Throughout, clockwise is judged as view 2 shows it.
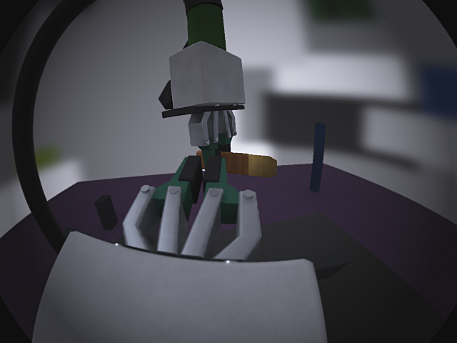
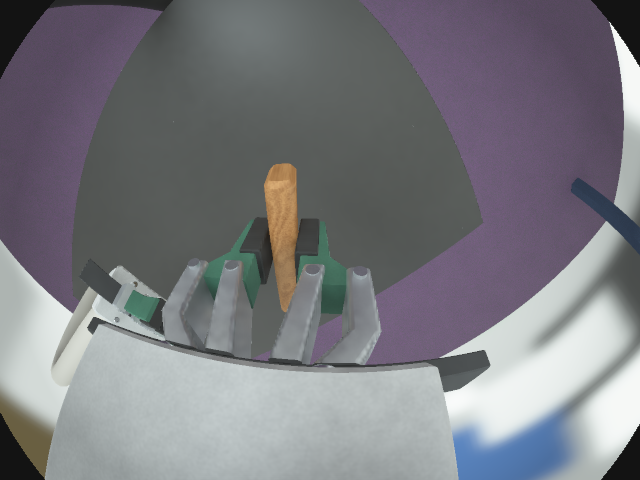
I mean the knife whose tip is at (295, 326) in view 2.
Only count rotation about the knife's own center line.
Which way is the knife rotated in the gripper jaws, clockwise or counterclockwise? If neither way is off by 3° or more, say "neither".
counterclockwise
